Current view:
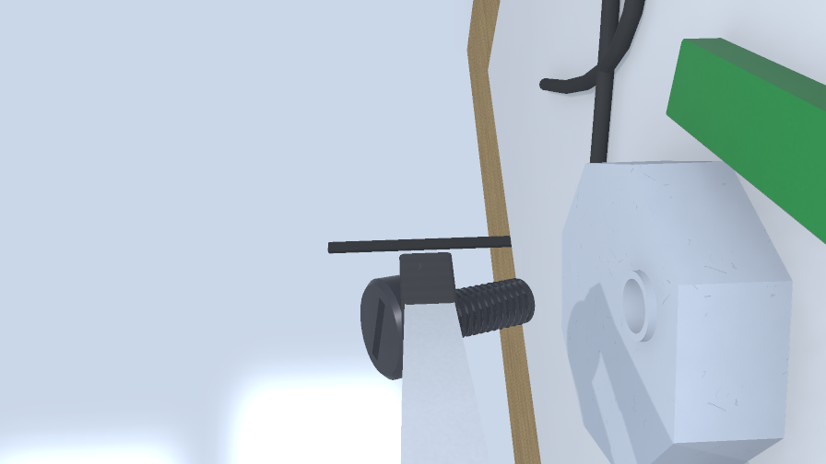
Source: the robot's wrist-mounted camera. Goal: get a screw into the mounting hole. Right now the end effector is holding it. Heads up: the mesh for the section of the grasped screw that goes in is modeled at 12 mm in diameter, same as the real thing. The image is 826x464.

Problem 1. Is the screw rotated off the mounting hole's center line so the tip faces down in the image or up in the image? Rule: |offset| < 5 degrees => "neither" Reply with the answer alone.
Up
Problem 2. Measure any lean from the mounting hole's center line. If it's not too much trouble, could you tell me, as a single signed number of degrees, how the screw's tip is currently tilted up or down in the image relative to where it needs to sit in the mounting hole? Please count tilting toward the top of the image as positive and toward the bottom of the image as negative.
+8°
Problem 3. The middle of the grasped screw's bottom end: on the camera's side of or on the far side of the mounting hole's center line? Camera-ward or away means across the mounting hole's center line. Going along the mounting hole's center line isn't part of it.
Far side
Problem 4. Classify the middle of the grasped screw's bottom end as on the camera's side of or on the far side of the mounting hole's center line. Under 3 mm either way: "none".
Far side
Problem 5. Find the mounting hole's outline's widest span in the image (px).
55 px
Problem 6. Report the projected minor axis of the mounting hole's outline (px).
22 px
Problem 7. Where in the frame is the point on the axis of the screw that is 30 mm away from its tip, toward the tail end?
(417, 321)
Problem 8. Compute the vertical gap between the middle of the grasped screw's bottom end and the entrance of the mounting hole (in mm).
23 mm
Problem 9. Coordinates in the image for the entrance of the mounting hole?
(633, 306)
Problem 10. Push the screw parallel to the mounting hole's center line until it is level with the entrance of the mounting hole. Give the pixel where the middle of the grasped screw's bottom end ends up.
(610, 297)
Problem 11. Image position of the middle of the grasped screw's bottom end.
(520, 300)
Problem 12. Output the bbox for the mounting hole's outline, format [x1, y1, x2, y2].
[622, 278, 645, 333]
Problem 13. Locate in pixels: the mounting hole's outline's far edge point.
(622, 306)
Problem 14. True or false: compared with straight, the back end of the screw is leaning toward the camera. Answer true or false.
true
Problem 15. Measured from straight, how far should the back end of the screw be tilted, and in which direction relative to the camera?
25°, away from the camera
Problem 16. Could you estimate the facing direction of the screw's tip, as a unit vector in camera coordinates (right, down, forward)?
[0.88, -0.11, 0.46]
